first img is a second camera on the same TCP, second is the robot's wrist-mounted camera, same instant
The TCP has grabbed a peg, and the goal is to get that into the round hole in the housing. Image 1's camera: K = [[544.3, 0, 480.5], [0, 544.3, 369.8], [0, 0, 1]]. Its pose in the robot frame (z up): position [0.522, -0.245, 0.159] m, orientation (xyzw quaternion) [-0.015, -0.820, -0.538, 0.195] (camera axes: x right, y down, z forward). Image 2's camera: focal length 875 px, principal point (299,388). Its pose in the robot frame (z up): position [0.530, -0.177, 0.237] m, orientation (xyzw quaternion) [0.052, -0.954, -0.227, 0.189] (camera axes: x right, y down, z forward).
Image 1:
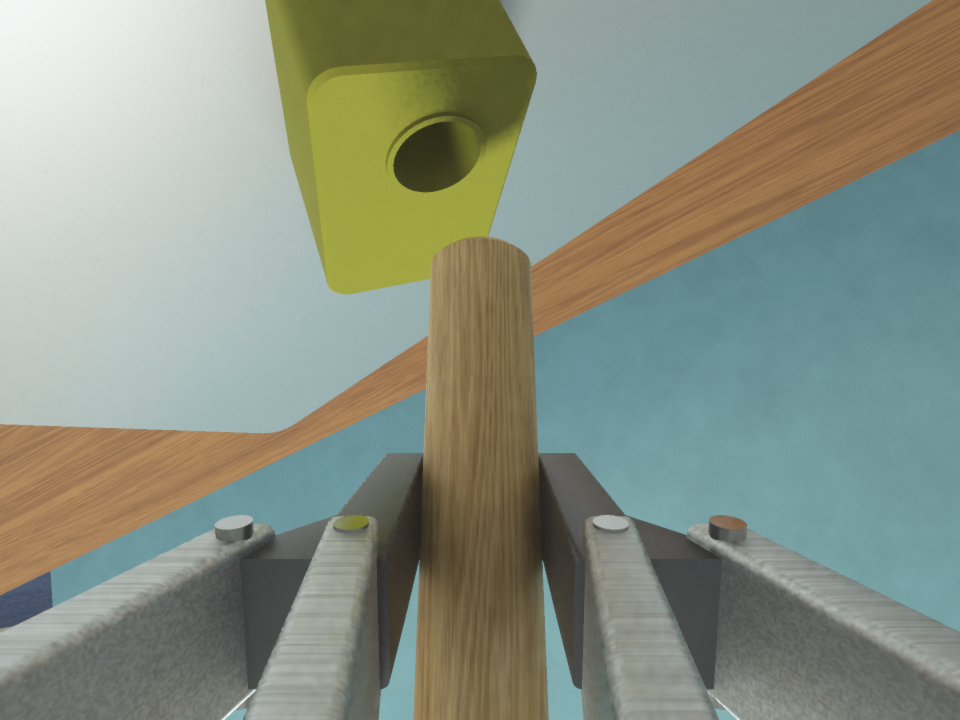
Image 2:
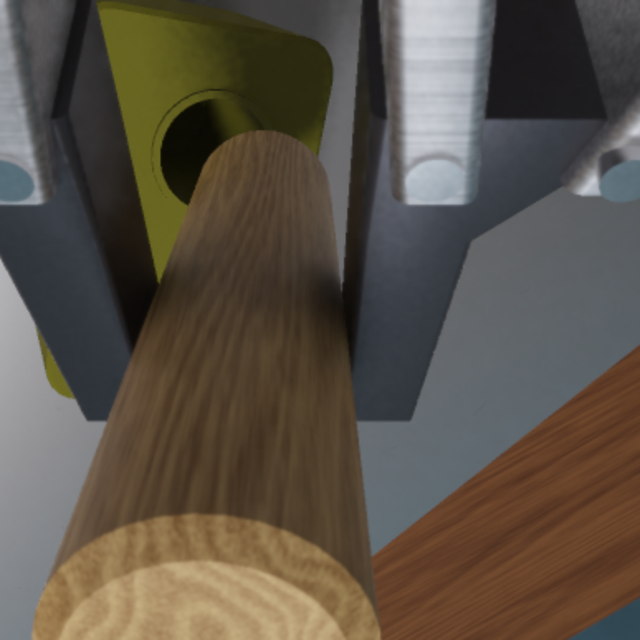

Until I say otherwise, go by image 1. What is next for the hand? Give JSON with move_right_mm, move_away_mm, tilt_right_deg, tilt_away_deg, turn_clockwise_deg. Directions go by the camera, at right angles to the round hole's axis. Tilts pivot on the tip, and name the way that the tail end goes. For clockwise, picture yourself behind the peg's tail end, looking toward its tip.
{"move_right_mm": -0.2, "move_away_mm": 1.0, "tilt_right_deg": 19, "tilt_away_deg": 4, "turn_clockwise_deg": 0}
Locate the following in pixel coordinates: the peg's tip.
(481,260)
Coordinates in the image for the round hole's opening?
(437,159)
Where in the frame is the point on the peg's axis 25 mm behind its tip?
(481,358)
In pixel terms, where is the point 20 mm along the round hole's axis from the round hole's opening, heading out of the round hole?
(462,219)
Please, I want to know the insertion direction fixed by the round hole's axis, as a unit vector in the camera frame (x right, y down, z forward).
[-0.34, -0.88, 0.34]
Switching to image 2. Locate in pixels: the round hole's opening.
(216,157)
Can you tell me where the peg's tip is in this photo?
(264,195)
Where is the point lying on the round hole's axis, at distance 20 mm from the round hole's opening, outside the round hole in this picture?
(243,181)
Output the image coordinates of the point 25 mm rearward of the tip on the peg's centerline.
(258,241)
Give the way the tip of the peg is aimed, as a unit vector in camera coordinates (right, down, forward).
[0.00, -0.48, 0.88]
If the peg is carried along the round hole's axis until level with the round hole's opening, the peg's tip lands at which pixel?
(216,152)
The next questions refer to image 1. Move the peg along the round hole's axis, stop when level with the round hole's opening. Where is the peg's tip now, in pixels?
(437,156)
